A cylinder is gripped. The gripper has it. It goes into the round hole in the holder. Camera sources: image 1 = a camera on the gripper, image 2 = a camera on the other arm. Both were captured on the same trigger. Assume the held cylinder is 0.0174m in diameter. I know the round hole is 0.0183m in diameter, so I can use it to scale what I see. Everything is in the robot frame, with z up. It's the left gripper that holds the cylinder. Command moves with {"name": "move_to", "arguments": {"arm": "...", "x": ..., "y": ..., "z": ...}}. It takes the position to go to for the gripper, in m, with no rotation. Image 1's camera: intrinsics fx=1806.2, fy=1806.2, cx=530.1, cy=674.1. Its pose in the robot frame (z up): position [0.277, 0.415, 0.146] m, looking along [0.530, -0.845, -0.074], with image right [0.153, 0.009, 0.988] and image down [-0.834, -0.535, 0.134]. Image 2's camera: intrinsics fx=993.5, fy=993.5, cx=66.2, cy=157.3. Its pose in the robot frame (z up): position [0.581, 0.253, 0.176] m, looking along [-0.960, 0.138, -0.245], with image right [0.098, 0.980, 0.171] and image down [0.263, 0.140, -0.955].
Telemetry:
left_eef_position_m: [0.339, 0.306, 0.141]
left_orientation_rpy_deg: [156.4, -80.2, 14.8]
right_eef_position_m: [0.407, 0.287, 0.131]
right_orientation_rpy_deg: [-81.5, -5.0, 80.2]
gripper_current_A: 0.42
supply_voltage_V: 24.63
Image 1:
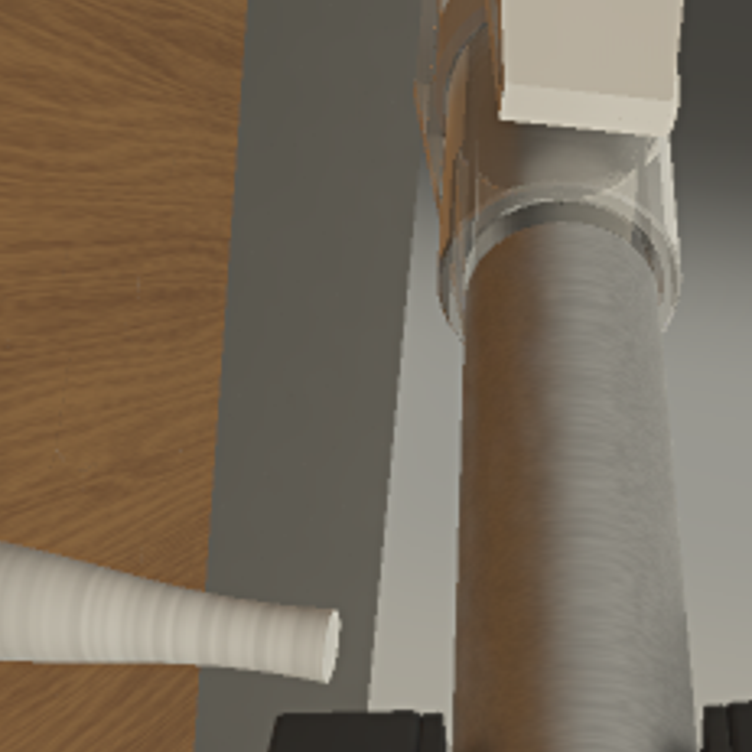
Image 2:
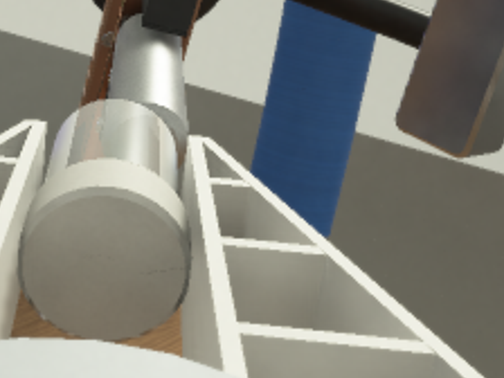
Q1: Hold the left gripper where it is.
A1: {"name": "move_to", "arguments": {"arm": "left", "x": 0.339, "y": 0.306, "z": 0.141}}
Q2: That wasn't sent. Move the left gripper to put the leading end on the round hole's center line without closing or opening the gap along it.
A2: {"name": "move_to", "arguments": {"arm": "left", "x": 0.338, "y": 0.300, "z": 0.141}}
